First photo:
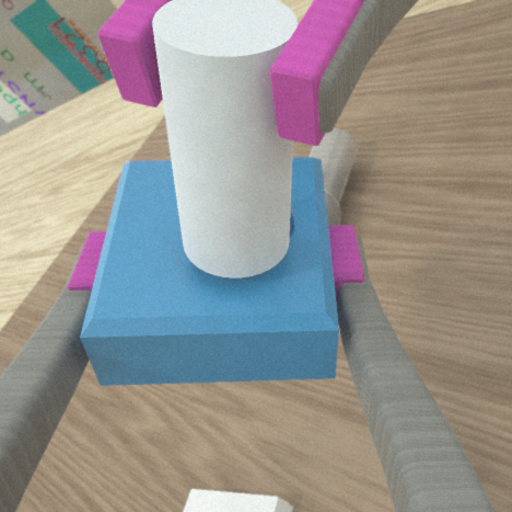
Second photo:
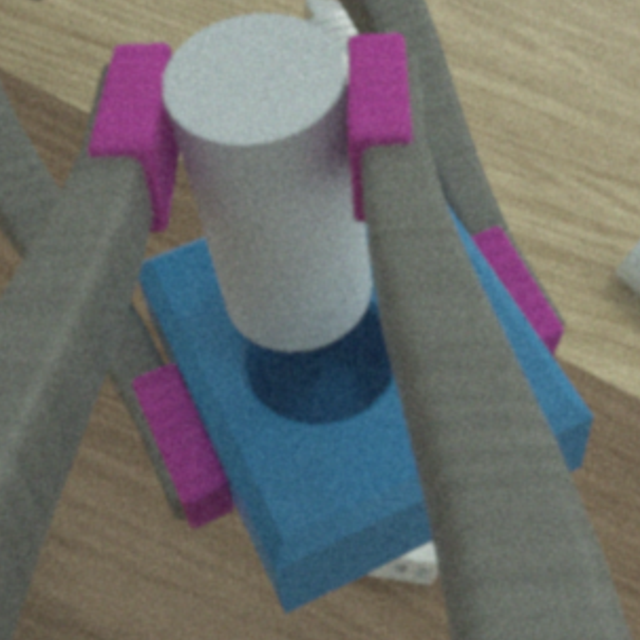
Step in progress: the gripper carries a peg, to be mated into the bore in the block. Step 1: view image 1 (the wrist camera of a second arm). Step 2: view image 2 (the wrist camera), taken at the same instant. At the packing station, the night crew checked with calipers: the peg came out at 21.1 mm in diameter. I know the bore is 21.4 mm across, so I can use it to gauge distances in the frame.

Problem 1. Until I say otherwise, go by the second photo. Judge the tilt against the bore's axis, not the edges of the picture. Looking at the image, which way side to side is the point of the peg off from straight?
Right
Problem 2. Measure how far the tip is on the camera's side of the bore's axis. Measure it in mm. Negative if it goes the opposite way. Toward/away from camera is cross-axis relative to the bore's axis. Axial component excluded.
-9
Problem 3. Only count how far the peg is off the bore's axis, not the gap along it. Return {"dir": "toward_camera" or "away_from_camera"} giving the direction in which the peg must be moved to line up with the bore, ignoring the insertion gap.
{"dir": "toward_camera"}
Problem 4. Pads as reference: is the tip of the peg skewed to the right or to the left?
Right
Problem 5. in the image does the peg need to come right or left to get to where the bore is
right
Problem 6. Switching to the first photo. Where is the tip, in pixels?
x=236, y=239
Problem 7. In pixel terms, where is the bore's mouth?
x=244, y=221
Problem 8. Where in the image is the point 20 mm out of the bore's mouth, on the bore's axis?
x=237, y=139
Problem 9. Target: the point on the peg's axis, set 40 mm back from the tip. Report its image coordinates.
x=226, y=42
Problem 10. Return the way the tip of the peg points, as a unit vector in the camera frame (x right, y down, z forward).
[-0.04, 0.65, 0.76]
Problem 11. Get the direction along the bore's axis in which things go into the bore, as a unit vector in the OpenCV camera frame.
[0.00, 0.66, 0.75]
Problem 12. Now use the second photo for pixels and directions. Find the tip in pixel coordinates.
x=298, y=288
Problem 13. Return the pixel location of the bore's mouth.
x=320, y=354
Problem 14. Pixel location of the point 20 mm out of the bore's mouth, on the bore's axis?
x=310, y=272
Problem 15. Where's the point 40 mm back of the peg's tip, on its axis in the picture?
x=257, y=95
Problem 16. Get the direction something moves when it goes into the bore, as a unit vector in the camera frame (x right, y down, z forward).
[0.00, 0.62, 0.79]
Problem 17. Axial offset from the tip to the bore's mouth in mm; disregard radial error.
3 mm
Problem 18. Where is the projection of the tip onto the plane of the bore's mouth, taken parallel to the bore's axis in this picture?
x=300, y=301
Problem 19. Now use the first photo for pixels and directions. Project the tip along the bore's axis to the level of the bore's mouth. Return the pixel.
x=237, y=251
